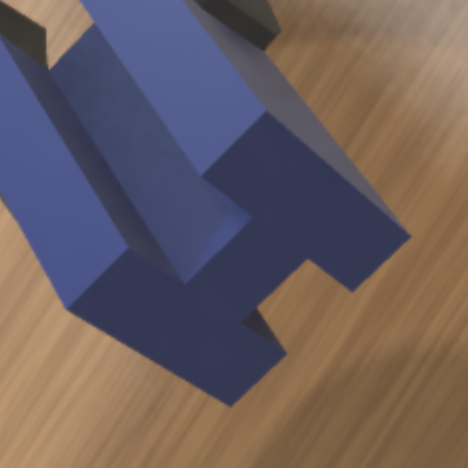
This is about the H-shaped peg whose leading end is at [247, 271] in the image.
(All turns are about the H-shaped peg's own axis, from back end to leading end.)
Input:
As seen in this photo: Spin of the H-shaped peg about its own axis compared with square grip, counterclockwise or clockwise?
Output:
Clockwise
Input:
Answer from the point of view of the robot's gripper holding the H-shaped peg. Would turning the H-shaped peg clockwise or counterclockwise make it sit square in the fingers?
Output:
Clockwise
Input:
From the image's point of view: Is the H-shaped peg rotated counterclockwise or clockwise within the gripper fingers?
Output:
Clockwise
